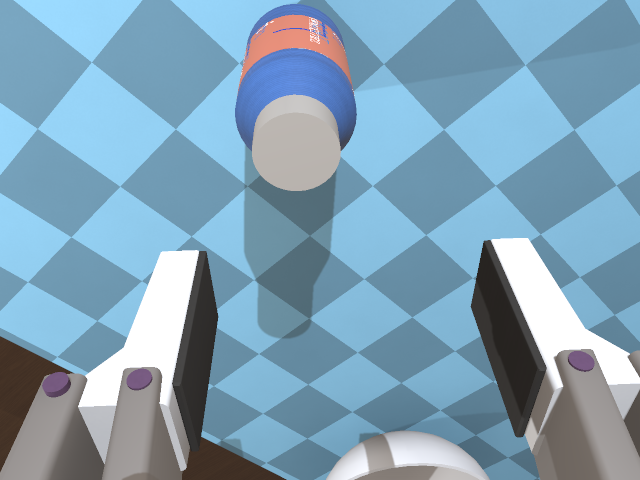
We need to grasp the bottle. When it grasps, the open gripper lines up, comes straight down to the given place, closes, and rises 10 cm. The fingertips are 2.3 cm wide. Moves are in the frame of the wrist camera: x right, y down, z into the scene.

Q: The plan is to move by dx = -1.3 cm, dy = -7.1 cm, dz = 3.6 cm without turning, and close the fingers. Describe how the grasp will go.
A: It slips out as the fingers close.

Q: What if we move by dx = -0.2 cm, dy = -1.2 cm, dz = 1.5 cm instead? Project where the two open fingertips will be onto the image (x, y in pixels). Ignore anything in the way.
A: (215, 238) and (454, 229)

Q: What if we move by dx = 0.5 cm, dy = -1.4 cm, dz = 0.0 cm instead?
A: (234, 228) and (497, 219)

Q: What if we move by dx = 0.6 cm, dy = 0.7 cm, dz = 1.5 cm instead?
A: (243, 306) and (481, 297)

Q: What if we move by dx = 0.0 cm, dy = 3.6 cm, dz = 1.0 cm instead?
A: (219, 414) and (466, 403)
